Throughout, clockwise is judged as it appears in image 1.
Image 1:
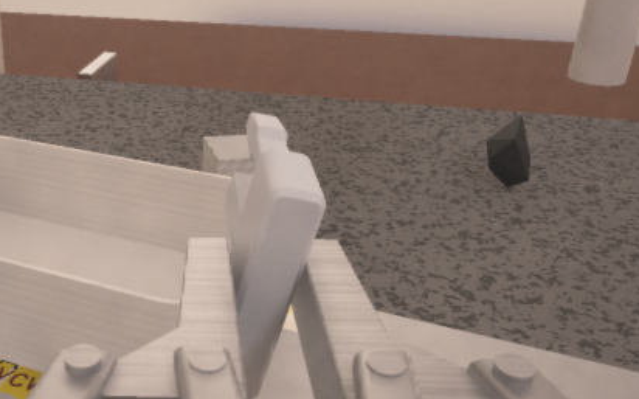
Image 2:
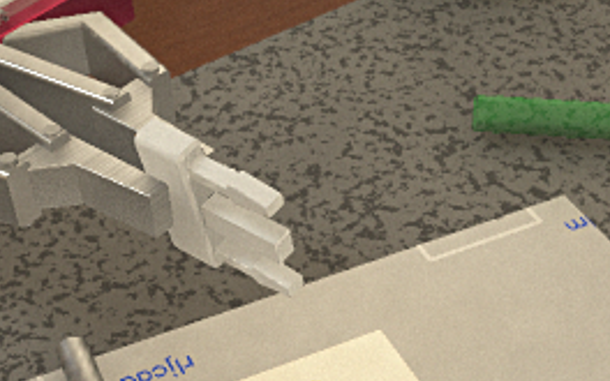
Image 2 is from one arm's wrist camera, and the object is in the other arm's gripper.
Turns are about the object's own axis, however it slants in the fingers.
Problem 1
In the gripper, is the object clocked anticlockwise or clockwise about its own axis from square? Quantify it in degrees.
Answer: clockwise, 12°
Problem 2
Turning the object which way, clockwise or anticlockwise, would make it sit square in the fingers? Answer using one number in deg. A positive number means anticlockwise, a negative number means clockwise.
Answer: 12
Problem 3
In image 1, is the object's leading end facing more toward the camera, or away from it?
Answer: away
